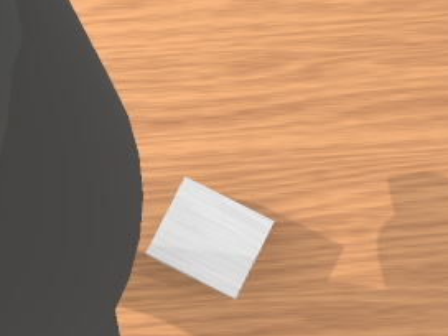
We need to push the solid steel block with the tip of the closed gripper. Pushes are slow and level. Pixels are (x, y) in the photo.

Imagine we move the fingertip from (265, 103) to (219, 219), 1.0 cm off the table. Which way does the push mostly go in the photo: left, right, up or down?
down

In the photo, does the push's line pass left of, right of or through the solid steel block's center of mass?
Through it

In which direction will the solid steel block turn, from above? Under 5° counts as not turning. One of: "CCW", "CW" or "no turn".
no turn
